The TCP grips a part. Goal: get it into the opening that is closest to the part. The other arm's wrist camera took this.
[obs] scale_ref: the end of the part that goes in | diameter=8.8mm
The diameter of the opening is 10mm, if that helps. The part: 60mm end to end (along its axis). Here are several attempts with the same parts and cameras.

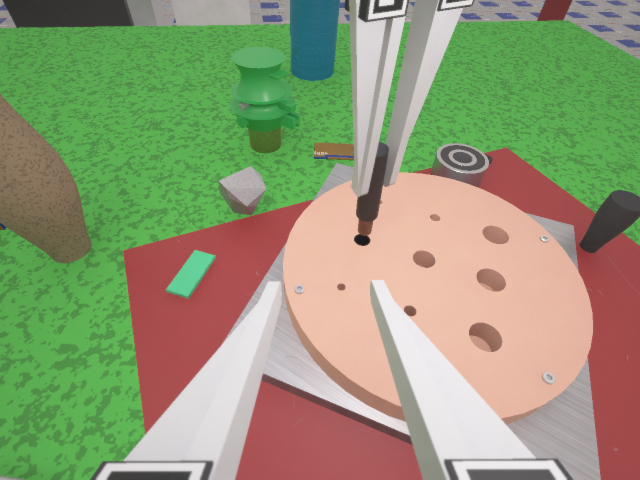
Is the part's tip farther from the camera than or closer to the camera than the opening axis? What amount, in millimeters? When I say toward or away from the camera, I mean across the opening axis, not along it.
2.1 mm closer
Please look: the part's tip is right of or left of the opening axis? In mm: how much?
0.5 mm right
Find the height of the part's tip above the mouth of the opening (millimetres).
10.6

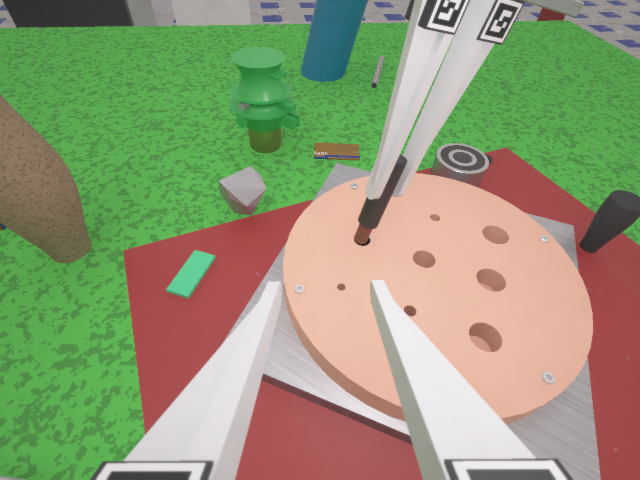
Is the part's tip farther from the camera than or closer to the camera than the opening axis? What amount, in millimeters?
1.1 mm closer
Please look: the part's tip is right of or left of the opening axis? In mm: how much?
1.2 mm left
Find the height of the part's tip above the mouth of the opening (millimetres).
1.2

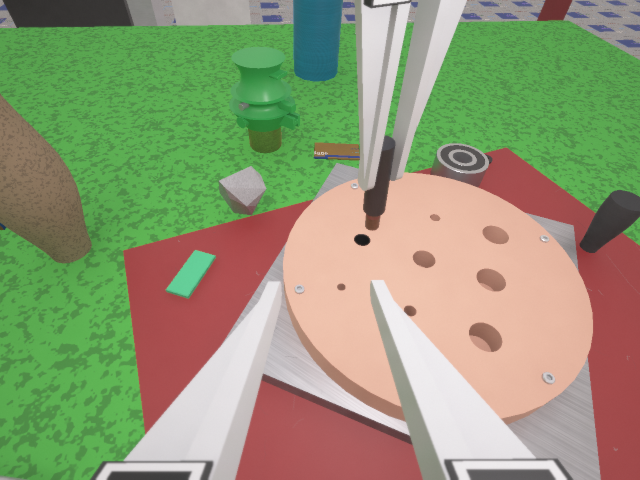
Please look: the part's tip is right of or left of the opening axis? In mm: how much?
4.4 mm right
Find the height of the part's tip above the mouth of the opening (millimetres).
13.6
